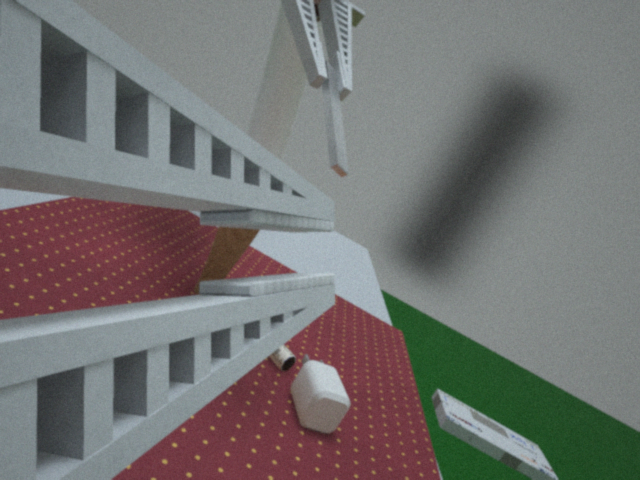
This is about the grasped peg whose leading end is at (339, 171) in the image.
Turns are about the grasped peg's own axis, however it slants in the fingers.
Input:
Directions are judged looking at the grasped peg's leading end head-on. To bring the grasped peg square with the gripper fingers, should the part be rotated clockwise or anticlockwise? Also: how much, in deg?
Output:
anticlockwise, 20°
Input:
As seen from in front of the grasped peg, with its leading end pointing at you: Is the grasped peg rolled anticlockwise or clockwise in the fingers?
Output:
clockwise
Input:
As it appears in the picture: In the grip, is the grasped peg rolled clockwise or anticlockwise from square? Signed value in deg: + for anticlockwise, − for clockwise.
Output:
-20
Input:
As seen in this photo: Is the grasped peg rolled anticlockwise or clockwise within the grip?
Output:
clockwise
